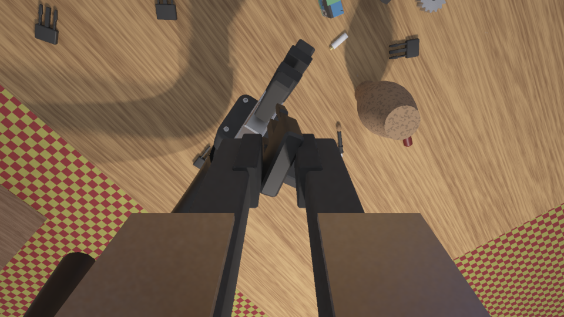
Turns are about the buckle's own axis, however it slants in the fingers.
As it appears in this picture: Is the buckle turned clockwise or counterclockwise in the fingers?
Clockwise

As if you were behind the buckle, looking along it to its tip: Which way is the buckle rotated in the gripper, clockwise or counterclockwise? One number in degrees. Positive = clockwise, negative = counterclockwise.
24

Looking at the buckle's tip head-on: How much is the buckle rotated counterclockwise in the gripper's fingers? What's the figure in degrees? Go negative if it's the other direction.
24

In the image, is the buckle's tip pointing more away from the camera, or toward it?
Away

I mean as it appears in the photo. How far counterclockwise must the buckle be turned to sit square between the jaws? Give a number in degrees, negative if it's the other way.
24
